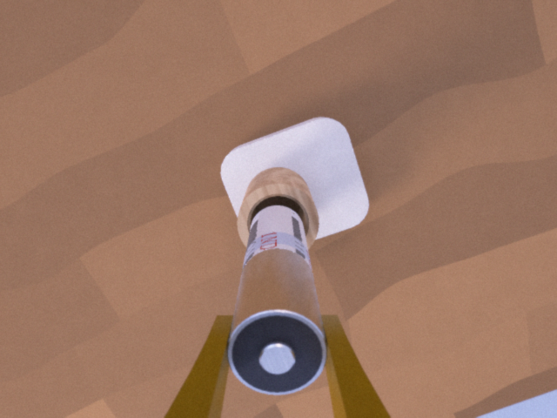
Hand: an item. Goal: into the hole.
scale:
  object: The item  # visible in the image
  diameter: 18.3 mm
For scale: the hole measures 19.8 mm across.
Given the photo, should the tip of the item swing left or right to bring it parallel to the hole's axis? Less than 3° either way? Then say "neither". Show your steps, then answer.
Tip at (277, 230)
50 mm back along its center line: (277, 310)
If it were straight, that would be at (277, 304)
The difference has a component of 0.1 px left
At about 4.58 px/mm, that's 0.1 / 4.58 = 0.0 mm
Its rear end leans asin(0.0 / 50) = 0° that way
So: neither
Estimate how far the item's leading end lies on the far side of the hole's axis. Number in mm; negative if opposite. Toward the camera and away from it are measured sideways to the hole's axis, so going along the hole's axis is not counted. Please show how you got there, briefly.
Tip at (277, 230), hole at (278, 224)
Gap along the axis ≈ 3.3 mm
Pushed straight in, it lands at (277, 227)
Its miss has a component of 3.6 px farther from the camera
Scale that way ≈ 2.71 px/mm
Offset = 3.6 / 2.71 = 1.3 mm
So: 1.3
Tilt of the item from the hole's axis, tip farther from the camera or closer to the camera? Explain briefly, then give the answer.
Tip at (277, 230)
50 mm back along its center line: (277, 310)
If it were straight, that would be at (277, 304)
The difference has a component of 6.3 px farther from the camera
At about 4.11 px/mm, that's 6.3 / 4.11 = 1.5 mm
Its rear end leans asin(1.5 / 50) = 2° that way, so its tip points closer to the camera
So: Closer
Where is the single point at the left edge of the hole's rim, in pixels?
(250, 224)
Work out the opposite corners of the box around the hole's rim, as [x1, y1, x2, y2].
[250, 196, 306, 250]
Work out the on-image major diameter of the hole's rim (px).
56 px
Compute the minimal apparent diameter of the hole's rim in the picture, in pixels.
53 px
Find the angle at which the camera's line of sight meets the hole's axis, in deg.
18°
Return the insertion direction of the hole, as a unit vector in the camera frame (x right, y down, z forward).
[0.00, -0.26, 0.96]
